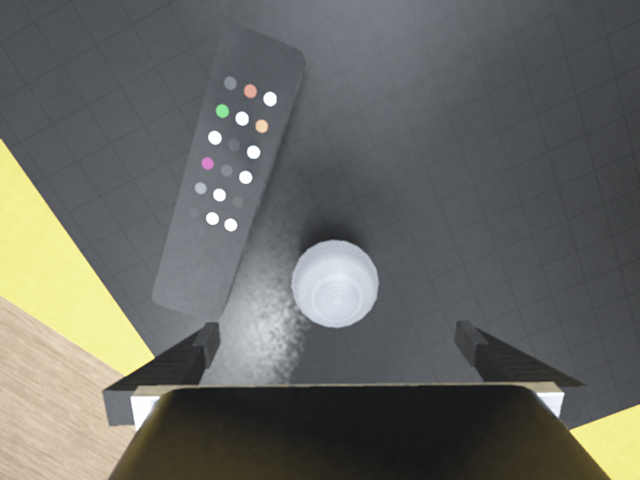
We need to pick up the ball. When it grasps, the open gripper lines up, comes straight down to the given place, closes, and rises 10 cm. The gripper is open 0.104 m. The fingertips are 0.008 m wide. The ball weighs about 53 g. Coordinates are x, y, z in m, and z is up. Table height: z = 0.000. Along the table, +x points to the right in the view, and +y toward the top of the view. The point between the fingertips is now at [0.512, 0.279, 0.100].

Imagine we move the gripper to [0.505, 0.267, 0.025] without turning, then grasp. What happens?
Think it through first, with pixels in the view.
Open fingertips: [239, 288] and [397, 287]
Their height above the table: 0.025 m
Way in: clear.
The fingers overlap it by 0.031 m from their tips.
Width at the pads: 0.054 m
Once gripped, the pads press on it head-on.
Weight: about 53 g
Center of mass: [334, 283], 0.005 m horizontally from the middle of where it's gripped
The pads can hold that.
Answer: It's held firmly, and lifts cleanly.

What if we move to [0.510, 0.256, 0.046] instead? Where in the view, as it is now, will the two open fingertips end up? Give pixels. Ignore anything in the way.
[243, 319] and [414, 318]

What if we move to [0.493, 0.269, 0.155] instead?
[110, 459] and [456, 454]

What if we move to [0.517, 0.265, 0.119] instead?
[222, 389] and [481, 387]

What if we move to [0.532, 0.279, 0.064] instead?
[274, 297] and [465, 296]

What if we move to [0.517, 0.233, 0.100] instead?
[238, 418] and [455, 416]

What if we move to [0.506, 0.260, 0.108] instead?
[204, 382] and [442, 379]

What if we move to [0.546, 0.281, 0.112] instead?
[296, 343] and [548, 341]
